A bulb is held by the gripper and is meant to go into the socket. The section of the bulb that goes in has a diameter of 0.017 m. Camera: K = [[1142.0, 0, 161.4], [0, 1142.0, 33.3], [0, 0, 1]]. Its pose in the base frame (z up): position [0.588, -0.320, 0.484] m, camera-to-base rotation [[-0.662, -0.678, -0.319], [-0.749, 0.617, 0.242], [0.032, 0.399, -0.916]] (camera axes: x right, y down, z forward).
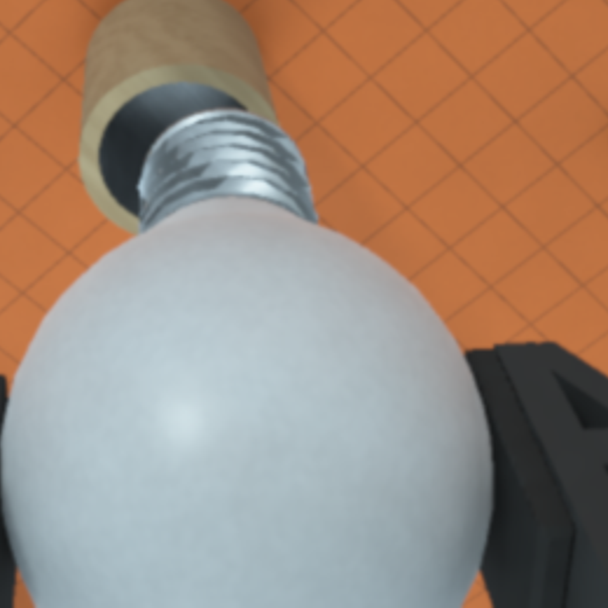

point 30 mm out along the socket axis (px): [198, 337]
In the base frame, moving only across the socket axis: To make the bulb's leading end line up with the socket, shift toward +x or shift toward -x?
+x
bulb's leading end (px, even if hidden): [224, 178]
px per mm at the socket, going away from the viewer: 8.1
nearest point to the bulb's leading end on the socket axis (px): [185, 196]
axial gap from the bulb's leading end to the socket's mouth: 7.9 mm
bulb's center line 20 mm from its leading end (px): [232, 302]
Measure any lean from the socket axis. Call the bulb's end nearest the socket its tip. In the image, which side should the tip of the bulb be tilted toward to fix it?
Left
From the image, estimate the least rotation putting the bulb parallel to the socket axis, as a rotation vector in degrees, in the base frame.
[2, -2, 0]
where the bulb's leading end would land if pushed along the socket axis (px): [218, 140]
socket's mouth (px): [181, 157]
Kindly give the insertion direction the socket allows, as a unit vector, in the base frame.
[0.00, 0.00, -1.00]
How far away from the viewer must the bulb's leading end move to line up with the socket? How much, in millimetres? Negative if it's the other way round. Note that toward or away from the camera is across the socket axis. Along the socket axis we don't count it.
1.5
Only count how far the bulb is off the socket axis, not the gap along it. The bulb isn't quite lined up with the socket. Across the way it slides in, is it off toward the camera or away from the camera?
toward
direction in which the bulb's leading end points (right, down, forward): [0.01, -0.40, 0.91]
